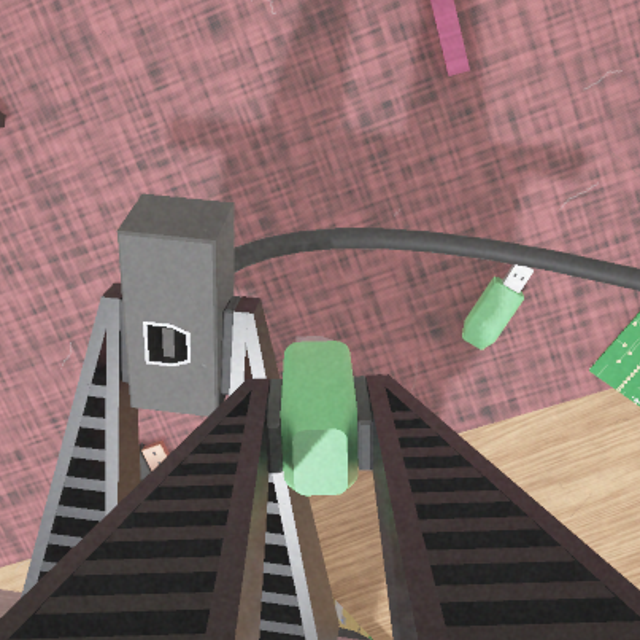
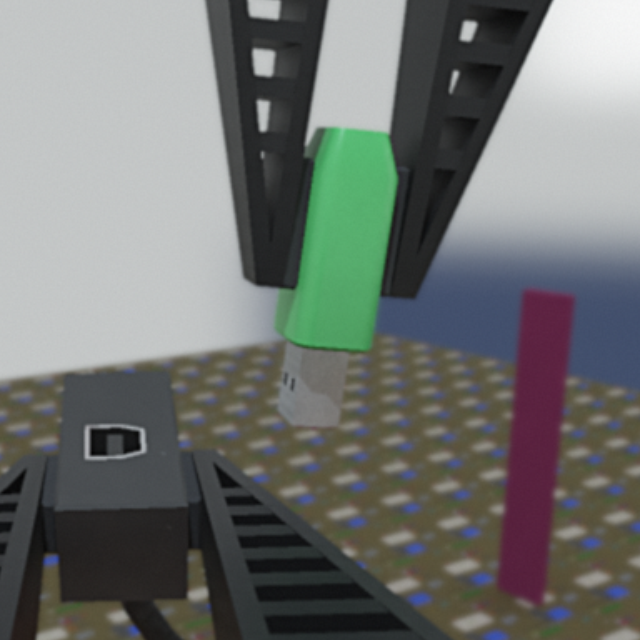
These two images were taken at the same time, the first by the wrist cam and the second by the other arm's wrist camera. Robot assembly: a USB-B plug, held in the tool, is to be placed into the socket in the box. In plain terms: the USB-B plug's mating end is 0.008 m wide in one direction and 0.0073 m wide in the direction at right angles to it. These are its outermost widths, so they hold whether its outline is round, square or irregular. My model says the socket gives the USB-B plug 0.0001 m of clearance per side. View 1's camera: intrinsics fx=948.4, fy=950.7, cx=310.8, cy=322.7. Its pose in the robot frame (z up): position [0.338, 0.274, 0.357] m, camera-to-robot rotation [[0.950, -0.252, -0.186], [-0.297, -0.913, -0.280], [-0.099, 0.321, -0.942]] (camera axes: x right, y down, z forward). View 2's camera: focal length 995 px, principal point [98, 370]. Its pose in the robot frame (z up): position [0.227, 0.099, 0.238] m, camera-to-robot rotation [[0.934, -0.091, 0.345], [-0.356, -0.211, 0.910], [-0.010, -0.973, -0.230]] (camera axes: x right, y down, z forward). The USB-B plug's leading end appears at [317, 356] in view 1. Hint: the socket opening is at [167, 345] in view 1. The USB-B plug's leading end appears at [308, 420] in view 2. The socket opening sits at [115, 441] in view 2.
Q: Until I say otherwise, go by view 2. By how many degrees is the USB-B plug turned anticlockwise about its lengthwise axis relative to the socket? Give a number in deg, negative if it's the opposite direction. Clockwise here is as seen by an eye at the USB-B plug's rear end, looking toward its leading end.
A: +5

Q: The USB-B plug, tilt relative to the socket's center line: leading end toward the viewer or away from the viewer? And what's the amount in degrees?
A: Toward, 15°

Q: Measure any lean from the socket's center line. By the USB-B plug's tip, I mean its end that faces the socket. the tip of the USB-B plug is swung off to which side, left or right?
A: left

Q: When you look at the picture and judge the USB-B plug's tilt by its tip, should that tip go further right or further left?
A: The tip should go further right.

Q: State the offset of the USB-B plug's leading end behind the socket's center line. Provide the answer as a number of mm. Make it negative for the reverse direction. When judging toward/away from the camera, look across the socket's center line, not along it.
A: +5
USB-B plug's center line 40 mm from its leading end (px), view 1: [320, 457]
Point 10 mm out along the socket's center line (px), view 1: [152, 376]
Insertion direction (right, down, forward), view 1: [0.14, -0.53, 0.84]
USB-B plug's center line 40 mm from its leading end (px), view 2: [349, 142]
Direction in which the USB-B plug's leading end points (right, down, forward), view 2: [-0.09, 0.97, 0.22]
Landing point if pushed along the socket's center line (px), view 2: [307, 427]
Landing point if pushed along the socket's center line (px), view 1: [318, 352]

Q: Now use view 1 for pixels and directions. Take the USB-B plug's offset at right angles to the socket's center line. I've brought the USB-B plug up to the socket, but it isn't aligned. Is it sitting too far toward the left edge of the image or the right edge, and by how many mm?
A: The right edge, 27 mm

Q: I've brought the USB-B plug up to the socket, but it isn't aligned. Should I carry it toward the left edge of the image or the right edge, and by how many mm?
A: The left edge, 27 mm

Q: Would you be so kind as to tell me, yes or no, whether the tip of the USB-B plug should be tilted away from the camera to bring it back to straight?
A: No
